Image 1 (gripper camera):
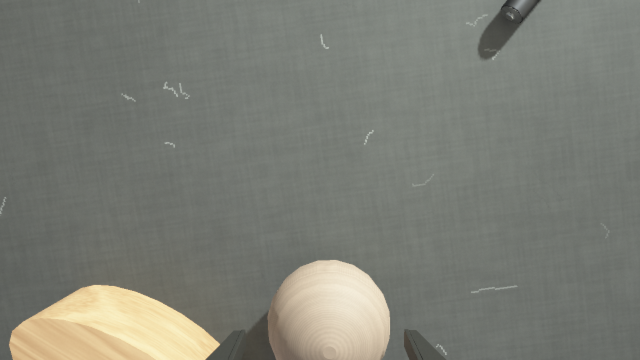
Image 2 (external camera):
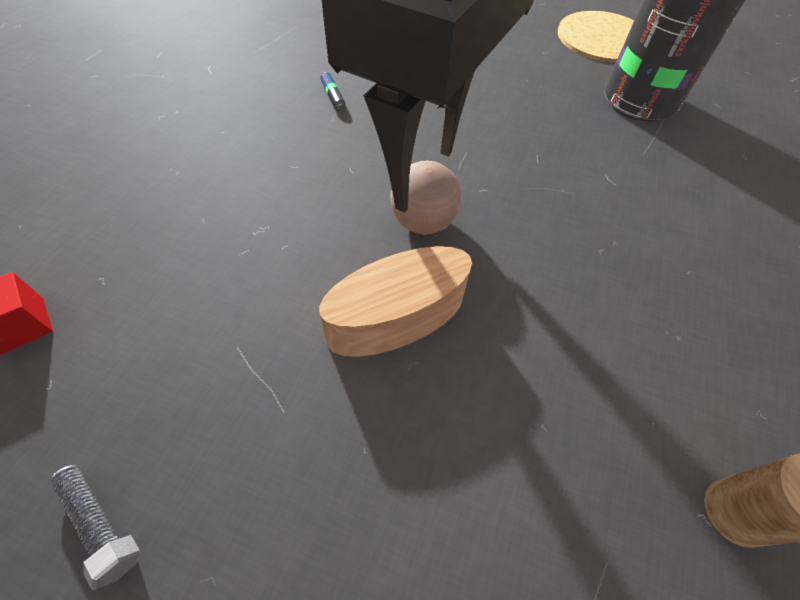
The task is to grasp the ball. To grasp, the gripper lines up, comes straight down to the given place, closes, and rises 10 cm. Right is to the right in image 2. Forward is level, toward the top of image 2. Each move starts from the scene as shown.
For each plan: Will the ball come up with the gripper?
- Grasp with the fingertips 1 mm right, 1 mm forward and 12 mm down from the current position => Yes.
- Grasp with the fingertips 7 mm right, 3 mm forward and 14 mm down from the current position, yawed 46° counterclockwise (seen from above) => Yes.
